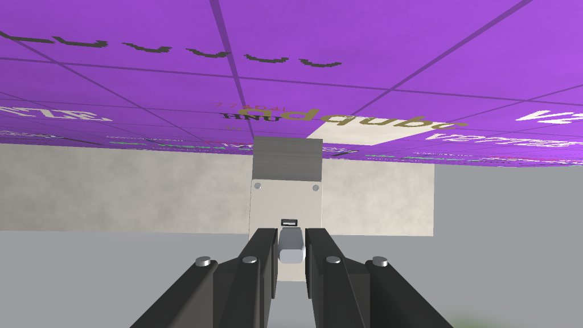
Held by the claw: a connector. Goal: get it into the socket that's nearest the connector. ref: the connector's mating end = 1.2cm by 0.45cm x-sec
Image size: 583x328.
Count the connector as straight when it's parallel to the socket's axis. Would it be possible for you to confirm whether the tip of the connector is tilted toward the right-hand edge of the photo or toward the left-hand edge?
It is tilted toward the right-hand edge.
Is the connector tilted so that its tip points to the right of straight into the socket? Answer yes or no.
yes
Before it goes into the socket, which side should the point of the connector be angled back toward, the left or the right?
It should be angled back toward the left.
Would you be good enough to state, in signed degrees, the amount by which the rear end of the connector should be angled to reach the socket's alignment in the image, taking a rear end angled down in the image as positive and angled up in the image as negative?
-2°
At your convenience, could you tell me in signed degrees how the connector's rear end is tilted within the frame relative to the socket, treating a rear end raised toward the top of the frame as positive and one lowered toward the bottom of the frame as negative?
-2°
